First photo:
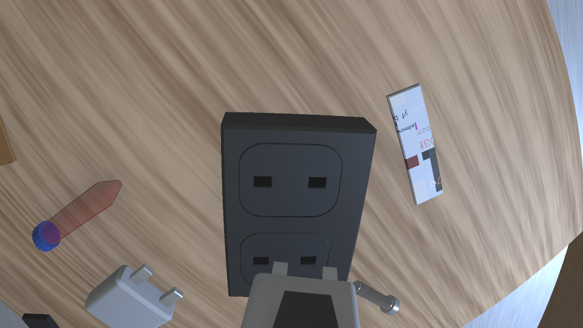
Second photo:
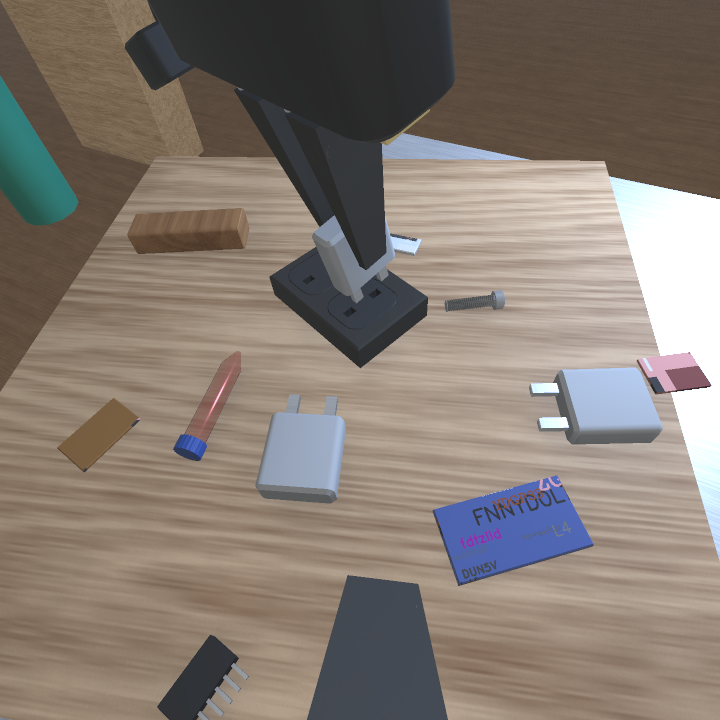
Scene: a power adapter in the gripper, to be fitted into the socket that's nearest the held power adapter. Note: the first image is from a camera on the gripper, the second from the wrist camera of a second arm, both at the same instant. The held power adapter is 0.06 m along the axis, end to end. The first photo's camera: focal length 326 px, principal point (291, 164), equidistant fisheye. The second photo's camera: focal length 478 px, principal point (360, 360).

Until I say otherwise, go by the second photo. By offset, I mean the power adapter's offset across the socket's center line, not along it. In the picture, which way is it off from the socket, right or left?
right

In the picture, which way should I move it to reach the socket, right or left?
left

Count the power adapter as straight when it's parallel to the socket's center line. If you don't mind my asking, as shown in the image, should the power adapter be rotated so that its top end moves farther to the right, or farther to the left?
Its top end should move 10.2° farther to the right.

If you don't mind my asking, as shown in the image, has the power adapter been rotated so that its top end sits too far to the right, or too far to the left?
Its top end sits 10.2° too far to the left.

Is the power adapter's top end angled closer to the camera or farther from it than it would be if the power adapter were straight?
It's angled closer to the camera.

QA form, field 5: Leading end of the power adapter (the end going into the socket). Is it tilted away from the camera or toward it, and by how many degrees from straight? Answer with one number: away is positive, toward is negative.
3.3°

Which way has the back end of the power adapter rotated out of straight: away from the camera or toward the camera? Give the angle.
Toward the camera, 3.3°

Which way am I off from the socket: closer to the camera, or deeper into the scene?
Deeper into the scene.

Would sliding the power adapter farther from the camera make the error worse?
Yes
